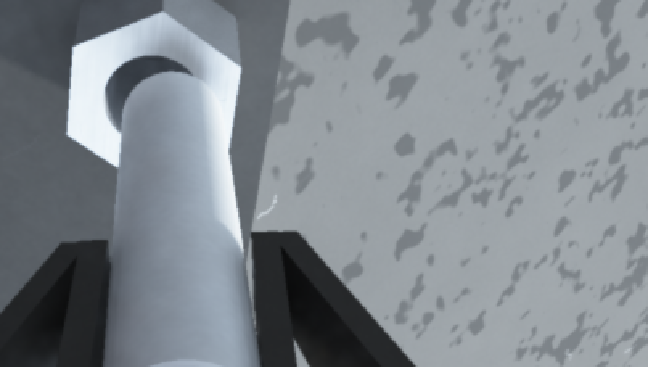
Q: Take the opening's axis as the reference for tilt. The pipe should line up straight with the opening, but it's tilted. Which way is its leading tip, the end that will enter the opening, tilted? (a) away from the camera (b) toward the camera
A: a
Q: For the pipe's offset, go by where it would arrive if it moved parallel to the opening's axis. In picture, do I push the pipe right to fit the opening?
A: No
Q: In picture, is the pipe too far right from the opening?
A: Yes
